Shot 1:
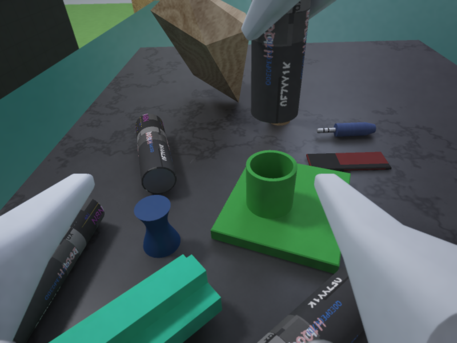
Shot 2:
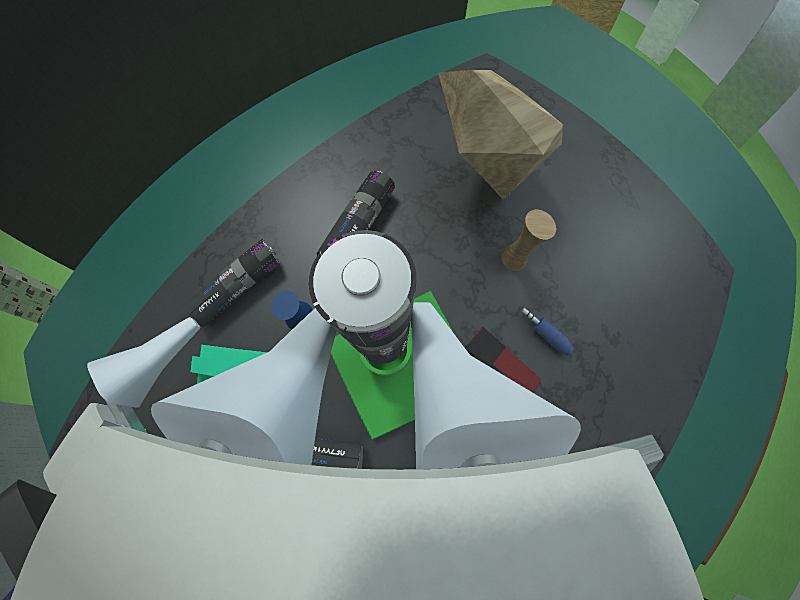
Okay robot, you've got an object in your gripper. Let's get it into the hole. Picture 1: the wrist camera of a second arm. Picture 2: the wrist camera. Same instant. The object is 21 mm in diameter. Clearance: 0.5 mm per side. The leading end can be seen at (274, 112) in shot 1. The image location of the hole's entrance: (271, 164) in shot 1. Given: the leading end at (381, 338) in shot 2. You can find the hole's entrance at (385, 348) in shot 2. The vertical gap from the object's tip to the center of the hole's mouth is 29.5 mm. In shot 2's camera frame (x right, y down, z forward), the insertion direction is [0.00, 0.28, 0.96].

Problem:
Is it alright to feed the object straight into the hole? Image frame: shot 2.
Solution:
Yes. It's lined up and straight, so guide it straight in.
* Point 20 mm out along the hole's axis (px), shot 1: (273, 130)
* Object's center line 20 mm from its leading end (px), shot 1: (276, 68)
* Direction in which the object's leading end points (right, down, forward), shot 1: [0.04, 0.78, 0.62]
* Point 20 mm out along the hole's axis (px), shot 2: (382, 342)
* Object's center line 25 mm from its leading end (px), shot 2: (377, 325)
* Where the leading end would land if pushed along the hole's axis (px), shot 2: (385, 347)
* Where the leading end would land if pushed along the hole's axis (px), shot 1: (271, 164)
